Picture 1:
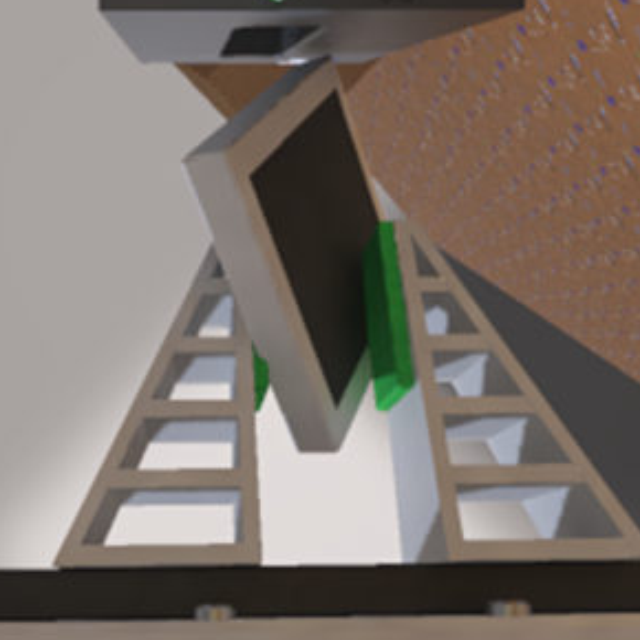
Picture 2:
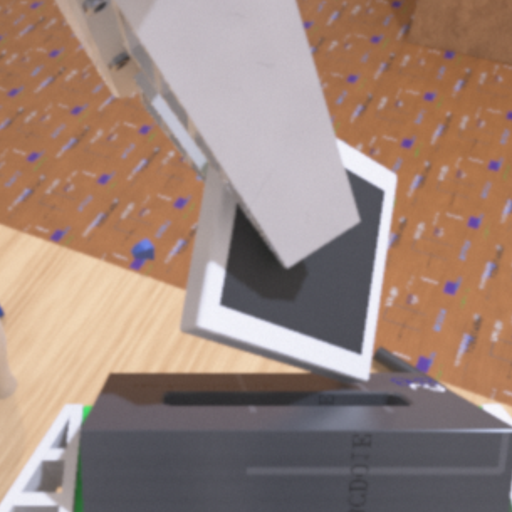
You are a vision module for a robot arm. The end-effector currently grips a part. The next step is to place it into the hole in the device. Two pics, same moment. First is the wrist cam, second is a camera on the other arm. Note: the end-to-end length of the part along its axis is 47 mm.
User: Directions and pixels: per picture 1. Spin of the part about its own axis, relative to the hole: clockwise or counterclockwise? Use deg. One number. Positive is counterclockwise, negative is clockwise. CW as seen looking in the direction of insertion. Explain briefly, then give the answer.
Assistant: Across its leading end, its midline runs from (247, 104) to (284, 94)
Matched to the hole, that would run from (246, 107) to (285, 92)
So it's rolled about 31° counterclockwise
Answer: +31
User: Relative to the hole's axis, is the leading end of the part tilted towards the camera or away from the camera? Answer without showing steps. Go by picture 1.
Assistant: towards
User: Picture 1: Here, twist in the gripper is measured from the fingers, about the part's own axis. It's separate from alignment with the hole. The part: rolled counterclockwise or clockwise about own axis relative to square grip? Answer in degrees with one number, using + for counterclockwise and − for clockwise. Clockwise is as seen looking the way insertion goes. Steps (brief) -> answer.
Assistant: Across its leading end, its midline runs from (247, 104) to (284, 94)
Square in the fingers, that would run from (246, 107) to (285, 92)
So it's rolled about 29° counterclockwise
Answer: +29
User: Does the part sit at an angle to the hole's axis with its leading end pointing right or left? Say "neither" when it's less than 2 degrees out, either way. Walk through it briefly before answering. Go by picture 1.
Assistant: Leading end at (265, 99)
30 mm back along its center line: (328, 275)
If it were straight, that would be at (264, 299)
The difference has a component of 65.3 px right
At about 6.49 px/mm, that's 65.3 / 6.49 = 10.1 mm
Its tail end leans asin(10.1 / 30) = 20° that way, so its leading end points left
Answer: left
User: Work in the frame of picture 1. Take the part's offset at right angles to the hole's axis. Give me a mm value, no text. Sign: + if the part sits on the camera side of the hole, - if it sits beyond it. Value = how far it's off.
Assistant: 1.1
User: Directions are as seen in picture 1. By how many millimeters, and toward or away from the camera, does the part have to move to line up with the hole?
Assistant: 1.1 mm away from the camera.
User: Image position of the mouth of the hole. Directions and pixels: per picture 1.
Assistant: (263, 45)
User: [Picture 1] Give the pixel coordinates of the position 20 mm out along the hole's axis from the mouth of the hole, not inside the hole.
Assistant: (263, 180)
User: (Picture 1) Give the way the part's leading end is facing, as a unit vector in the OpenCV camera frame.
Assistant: [-0.36, -0.89, -0.29]
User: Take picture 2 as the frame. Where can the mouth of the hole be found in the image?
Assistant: (284, 398)
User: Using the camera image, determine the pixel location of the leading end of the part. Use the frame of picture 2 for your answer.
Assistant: (280, 358)
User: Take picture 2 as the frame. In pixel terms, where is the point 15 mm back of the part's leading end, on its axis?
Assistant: (291, 286)
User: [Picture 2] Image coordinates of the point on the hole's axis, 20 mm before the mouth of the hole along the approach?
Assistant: (289, 297)
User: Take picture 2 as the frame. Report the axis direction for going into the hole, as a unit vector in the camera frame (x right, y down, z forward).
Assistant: [0.00, 0.97, 0.25]
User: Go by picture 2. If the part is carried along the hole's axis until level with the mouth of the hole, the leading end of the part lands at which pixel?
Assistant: (278, 397)
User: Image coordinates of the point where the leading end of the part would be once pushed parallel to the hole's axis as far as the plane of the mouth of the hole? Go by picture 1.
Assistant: (265, 44)
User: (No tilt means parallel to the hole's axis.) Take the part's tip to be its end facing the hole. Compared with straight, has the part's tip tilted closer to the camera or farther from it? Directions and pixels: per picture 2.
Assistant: Closer to the camera.
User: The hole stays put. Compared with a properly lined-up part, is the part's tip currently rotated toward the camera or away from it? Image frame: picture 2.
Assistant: The tip is rotated 22° toward the camera.
